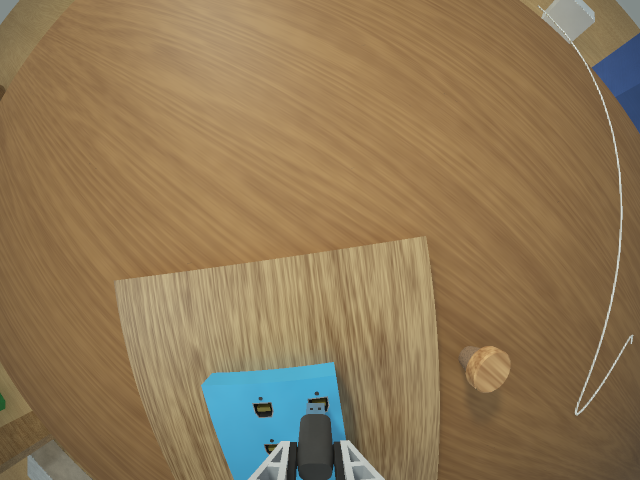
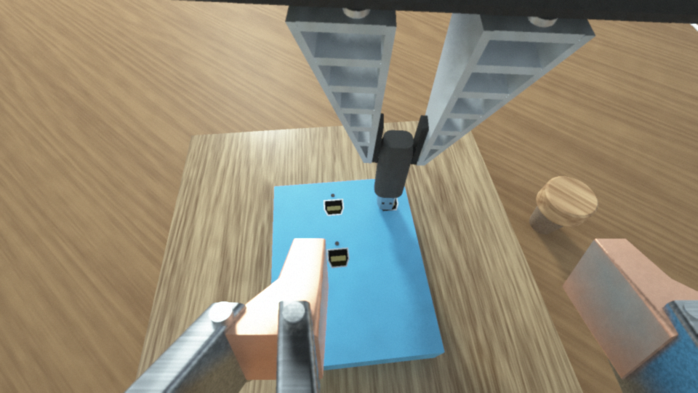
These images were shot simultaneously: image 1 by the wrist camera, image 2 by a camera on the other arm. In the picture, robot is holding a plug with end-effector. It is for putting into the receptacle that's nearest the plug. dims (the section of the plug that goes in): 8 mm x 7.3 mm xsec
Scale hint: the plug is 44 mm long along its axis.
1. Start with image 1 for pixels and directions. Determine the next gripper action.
Twist the plug 8° anticlockwise, as seen from its back end. Move the plug 1.6 mm to the right and 1.2 mm toward the viewer. Then slide it straight in.
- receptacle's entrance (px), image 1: (319, 405)
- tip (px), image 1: (315, 409)
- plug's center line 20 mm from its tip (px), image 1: (315, 433)
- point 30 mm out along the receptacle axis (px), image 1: (319, 443)
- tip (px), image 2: (385, 203)
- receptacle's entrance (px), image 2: (388, 202)
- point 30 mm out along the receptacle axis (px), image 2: (396, 163)
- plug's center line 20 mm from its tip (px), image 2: (390, 178)
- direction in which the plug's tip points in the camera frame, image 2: [-0.01, 0.55, 0.84]
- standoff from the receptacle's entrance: 1.5 mm
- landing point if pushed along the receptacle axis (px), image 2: (385, 204)
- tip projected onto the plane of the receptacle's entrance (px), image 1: (315, 407)
